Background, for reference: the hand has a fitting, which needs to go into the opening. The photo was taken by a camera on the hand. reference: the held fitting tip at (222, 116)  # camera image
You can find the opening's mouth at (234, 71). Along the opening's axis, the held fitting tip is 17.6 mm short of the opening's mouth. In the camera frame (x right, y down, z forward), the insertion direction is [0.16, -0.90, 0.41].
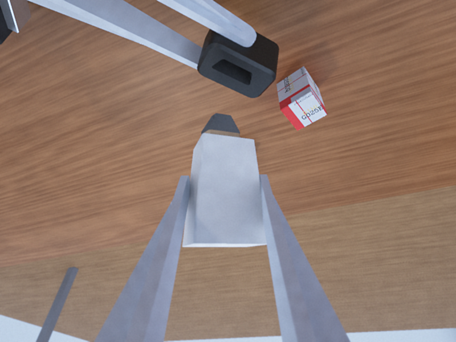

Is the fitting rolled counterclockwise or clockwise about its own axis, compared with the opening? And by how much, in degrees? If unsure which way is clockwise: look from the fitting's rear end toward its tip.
counterclockwise, 7 degrees
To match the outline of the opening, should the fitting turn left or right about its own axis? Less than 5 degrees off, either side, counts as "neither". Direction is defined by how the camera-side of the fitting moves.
right
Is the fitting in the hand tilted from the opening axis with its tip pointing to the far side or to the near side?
near side
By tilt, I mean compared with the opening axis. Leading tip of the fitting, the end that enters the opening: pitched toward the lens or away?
Toward the lens
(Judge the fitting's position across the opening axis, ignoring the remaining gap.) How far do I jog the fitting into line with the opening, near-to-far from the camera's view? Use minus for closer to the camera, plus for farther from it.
-16.6 mm
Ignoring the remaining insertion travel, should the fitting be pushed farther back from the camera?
No.
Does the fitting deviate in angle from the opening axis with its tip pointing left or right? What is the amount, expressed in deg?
left, 11 degrees
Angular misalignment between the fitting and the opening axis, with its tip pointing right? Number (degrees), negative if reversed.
-11
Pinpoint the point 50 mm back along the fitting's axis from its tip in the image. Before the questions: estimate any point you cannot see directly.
(223, 204)
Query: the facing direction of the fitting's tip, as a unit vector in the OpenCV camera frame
[-0.01, -0.95, 0.31]
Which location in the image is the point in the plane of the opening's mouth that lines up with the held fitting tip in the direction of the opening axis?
(227, 91)
